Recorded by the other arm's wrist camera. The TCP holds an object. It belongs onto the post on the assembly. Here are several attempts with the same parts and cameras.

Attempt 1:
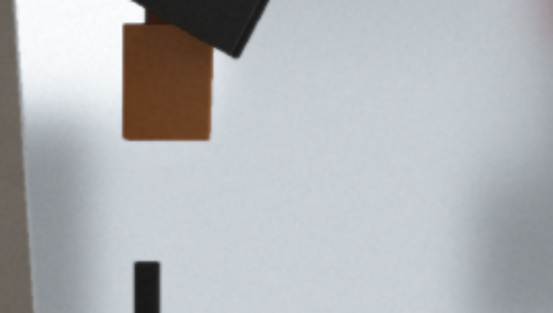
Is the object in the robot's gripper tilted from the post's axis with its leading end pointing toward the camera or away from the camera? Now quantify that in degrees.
toward, 9°
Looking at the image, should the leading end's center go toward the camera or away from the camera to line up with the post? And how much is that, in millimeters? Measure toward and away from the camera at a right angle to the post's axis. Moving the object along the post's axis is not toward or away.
toward, 0.1 mm
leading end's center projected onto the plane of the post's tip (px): (164, 263)

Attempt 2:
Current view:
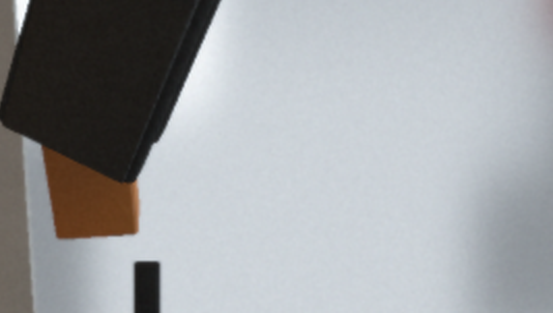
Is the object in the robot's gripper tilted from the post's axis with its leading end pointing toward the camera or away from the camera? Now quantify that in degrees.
away, 3°
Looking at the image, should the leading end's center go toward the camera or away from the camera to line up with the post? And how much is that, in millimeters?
away, 0.2 mm
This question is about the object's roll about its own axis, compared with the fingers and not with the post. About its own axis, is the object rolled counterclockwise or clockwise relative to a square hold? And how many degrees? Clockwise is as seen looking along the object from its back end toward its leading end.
counterclockwise, 12°
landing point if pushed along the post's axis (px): (100, 264)
